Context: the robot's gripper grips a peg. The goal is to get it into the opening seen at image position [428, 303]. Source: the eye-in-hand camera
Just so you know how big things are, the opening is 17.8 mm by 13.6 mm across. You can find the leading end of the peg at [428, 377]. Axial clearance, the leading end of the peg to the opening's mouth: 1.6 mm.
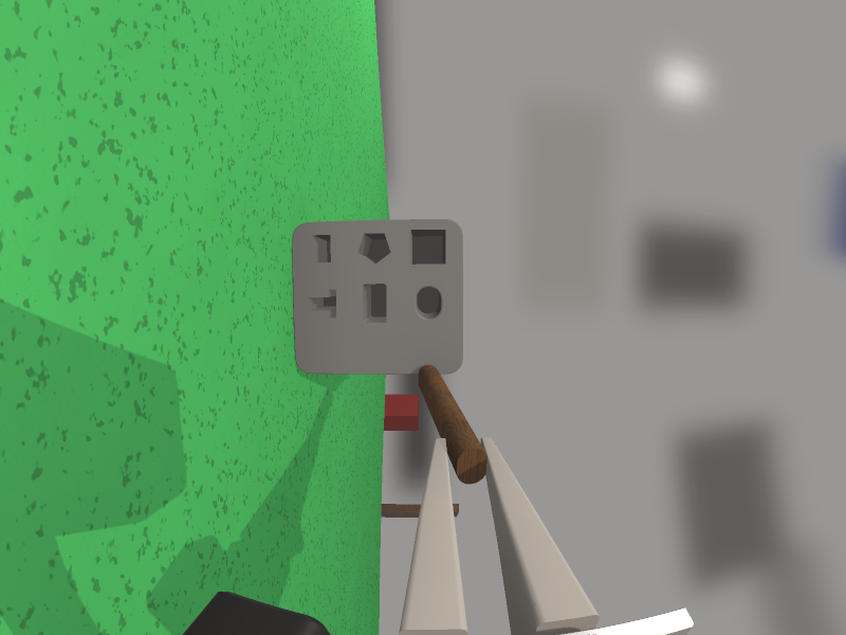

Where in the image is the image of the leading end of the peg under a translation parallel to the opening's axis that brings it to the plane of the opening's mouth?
[428, 377]
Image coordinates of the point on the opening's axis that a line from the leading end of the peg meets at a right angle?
[428, 303]
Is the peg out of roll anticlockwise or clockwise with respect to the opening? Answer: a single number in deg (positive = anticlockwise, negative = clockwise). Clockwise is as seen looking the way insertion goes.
0
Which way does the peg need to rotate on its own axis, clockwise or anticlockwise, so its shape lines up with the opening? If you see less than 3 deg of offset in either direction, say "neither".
neither
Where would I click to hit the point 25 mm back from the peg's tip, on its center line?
[436, 395]
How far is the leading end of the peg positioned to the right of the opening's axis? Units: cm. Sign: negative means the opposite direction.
0.0
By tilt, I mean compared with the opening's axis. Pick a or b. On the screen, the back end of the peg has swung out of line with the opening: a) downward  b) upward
a
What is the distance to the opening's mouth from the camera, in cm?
23.8 cm
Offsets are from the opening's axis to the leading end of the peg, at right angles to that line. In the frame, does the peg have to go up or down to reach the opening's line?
It has to go up in the frame.
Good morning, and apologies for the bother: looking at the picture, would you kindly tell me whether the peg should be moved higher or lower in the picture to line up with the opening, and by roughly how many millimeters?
Higher, by 41 mm
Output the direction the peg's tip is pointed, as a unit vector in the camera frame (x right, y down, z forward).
[-0.16, -0.22, 0.96]
